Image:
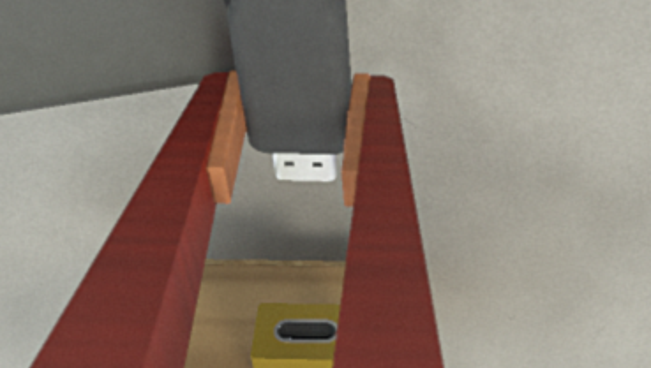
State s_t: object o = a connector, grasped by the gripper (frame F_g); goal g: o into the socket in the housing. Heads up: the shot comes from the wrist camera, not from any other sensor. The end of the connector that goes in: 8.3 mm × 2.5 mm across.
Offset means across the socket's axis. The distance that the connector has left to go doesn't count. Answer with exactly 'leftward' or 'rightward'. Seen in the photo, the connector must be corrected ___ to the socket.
leftward
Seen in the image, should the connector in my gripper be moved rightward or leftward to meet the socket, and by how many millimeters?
Leftward, 2.9 mm
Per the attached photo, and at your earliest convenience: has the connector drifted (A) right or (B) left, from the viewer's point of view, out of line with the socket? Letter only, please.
A
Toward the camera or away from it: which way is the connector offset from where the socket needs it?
Away
